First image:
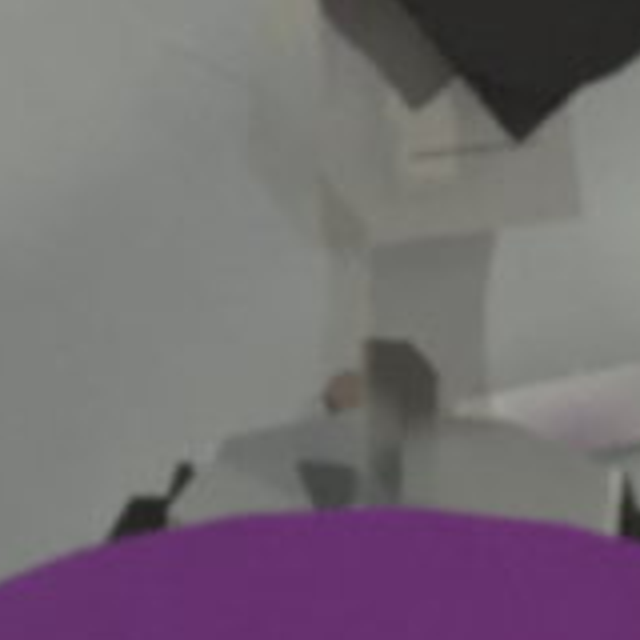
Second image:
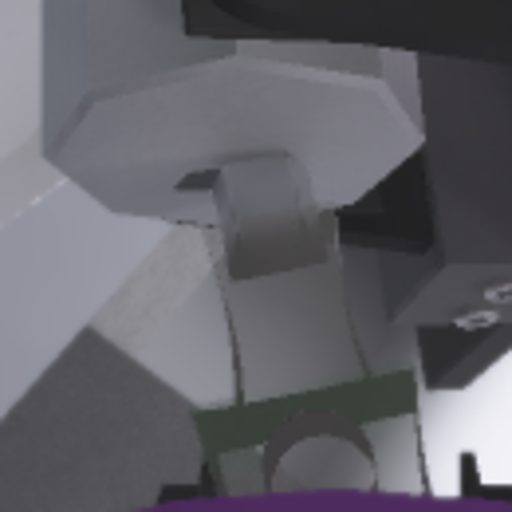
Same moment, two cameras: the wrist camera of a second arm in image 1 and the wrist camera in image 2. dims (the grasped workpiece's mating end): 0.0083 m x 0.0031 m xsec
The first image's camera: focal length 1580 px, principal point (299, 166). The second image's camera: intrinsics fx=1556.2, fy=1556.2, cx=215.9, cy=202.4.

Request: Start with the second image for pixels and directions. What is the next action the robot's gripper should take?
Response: Swing the grasped workpiece's back end 8 deg to the left, pivoting on its tip. Roll it 7 deg clockwise, as seen from its back end. Move the grasped workpiece 2.7 mm to the left and 4.3 mm away from the viewer. Then slide it straight in.
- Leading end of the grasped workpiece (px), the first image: (402, 484)
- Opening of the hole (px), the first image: (333, 484)
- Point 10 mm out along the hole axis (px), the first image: (332, 347)
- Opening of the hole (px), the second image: (226, 179)
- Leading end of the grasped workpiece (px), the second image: (257, 164)
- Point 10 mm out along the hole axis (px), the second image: (232, 286)
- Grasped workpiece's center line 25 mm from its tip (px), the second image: (316, 450)
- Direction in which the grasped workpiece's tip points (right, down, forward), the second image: [-0.18, -0.91, 0.37]
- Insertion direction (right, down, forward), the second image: [-0.04, -0.91, 0.40]
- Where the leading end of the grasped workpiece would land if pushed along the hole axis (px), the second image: (256, 156)
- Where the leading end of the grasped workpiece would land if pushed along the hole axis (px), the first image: (402, 493)
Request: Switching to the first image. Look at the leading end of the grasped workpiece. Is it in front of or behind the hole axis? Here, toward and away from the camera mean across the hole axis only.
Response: In front
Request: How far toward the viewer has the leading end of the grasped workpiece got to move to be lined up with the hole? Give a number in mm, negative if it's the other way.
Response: -1.6
